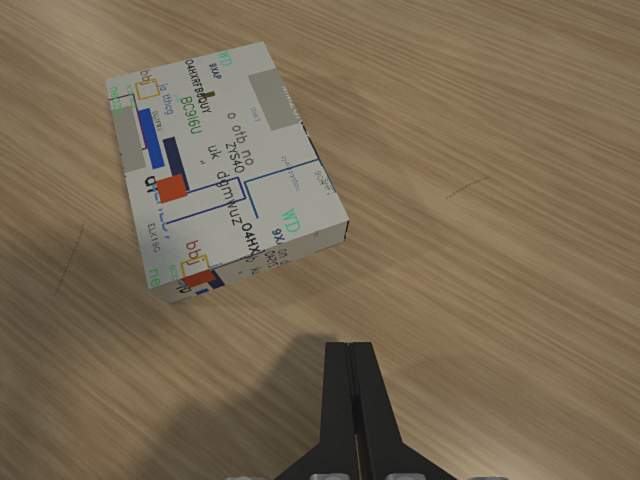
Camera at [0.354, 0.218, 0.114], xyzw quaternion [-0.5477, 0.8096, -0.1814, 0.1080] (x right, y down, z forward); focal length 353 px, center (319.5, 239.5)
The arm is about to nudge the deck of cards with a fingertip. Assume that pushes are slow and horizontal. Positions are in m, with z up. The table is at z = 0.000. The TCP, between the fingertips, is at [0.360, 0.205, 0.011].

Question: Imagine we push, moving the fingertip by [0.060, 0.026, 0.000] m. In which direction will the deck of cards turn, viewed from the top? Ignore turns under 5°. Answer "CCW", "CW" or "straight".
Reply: CW
